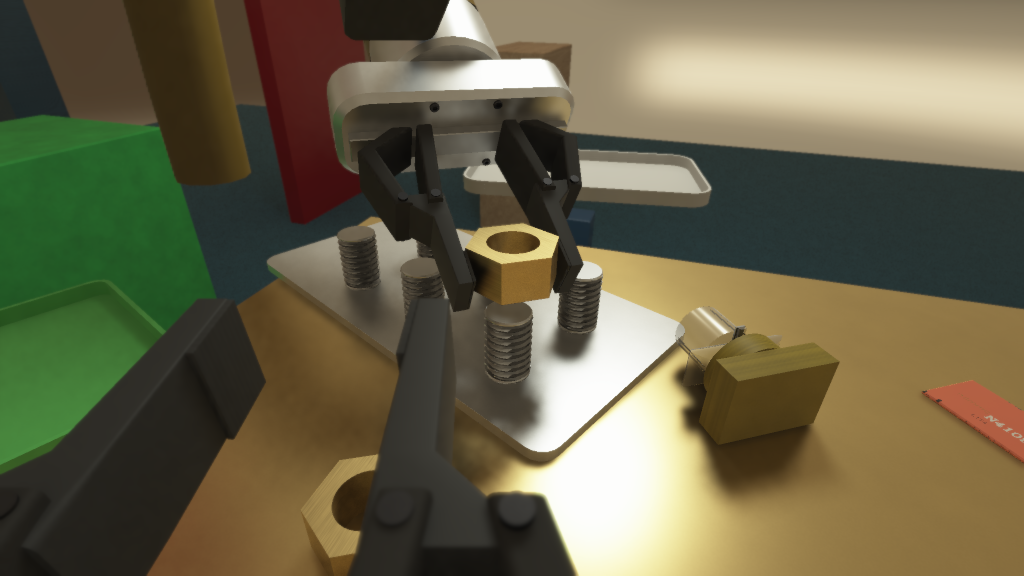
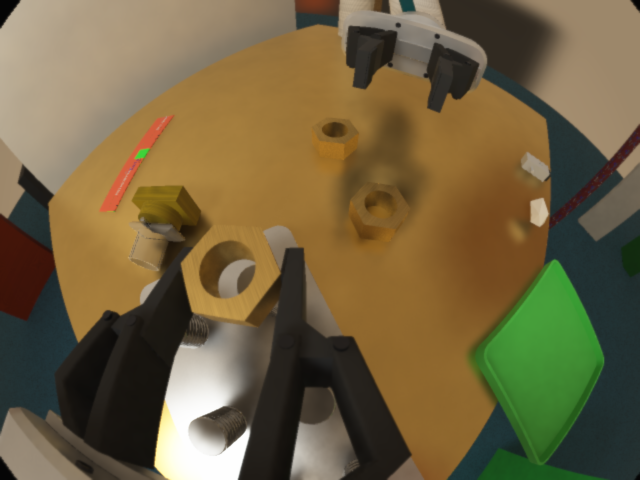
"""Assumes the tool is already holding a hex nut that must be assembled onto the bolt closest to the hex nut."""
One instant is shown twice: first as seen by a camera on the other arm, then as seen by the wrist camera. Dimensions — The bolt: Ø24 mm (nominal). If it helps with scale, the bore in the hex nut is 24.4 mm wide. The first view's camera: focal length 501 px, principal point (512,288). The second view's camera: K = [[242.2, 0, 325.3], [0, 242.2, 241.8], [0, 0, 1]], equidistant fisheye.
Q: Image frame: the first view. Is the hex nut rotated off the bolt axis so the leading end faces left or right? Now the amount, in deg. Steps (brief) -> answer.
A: Leading end at (512,281)
20 mm back along its center line: (513,242)
If it were straight, that would be at (513,242)
The difference has a component of 0.2 px left
At about 2.22 px/mm, that's 0.2 / 2.22 = 0.1 mm
Its tail end leans asin(0.1 / 20) = 0° that way
Final answer: 0°

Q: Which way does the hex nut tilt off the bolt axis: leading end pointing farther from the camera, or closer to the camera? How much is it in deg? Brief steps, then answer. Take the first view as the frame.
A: If it were straight, the hex nut would be seen about 61° from end-on
It's seen about 61° from end-on
Its tail end leans 61 - 61 = 0°
Final answer: 0°

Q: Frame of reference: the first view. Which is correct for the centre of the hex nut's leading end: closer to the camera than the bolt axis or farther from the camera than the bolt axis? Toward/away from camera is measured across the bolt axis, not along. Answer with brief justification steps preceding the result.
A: The first view: leading end at (512,281), bolt at (508,310)
The second view: leading end at (241,283), bolt at (256,284)
Let g be the gap along the axis, d the offset away from the first view's camera, and s the offset to the right in the first view
s ≈ 1.6 mm
In the first view it looks 13.8 mm out along the axis: 0.85 g + 0.53 d = 13.8
In the second view it looks -5.0 mm across the axis (right is positive): -0.93 d - 0.37 s = -5.0
Solving: g = 13.3 mm, d = 4.7 mm
Final answer: Farther

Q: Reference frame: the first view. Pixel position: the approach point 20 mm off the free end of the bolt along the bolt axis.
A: (509,273)

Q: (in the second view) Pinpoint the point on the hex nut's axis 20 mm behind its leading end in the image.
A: (226,268)

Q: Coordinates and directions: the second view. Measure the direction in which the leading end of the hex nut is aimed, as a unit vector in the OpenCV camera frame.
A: [-0.01, 0.44, 0.90]

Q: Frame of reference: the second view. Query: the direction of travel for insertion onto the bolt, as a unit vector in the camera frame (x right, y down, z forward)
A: [0.00, 0.44, 0.90]

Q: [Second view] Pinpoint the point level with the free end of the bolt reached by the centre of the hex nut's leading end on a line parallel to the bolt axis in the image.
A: (249,291)

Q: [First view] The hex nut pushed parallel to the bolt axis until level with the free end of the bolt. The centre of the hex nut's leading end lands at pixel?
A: (511,305)
